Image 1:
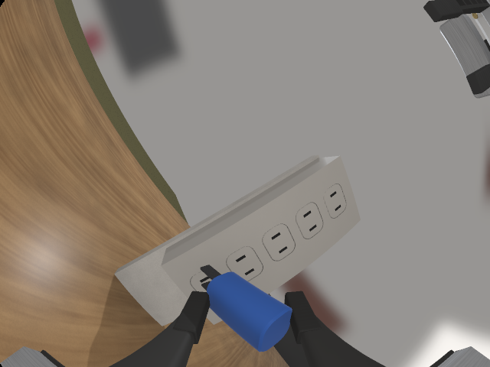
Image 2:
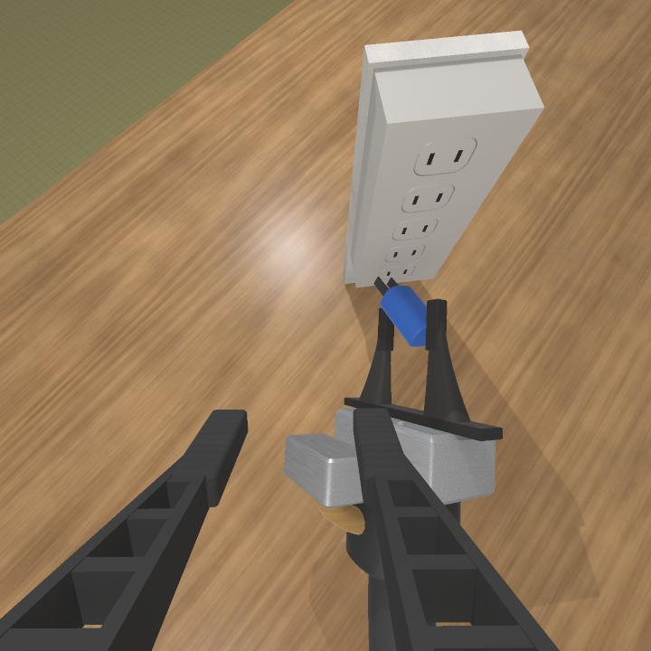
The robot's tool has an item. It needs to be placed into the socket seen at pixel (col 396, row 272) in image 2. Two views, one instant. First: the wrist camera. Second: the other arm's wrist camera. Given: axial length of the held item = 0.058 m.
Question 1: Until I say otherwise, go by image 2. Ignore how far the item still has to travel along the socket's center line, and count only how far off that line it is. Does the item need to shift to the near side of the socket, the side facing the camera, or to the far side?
far
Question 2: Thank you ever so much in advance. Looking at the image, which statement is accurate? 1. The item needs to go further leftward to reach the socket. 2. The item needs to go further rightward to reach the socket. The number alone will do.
2
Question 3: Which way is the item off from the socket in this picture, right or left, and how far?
Left, 11.2 mm
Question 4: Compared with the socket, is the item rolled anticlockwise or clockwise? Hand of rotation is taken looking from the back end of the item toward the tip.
clockwise
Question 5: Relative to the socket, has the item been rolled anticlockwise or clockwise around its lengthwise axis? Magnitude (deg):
29° clockwise
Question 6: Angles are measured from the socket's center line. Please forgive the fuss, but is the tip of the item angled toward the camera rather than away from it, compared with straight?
No
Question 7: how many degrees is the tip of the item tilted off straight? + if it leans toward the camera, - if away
-16°
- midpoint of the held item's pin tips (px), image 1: (204, 275)
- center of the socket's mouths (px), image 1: (209, 285)
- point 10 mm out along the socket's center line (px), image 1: (211, 294)
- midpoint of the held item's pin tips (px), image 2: (382, 280)
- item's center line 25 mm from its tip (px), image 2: (400, 302)
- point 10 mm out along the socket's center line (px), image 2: (399, 284)
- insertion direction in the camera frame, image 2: [-0.13, -0.94, 0.32]
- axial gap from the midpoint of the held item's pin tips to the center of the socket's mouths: 6.3 mm
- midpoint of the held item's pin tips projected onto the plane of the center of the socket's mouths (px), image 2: (381, 272)
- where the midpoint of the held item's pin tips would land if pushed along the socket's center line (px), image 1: (204, 270)
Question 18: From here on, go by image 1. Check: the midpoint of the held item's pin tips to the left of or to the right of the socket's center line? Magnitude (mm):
1.9 mm left
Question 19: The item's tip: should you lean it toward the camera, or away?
away
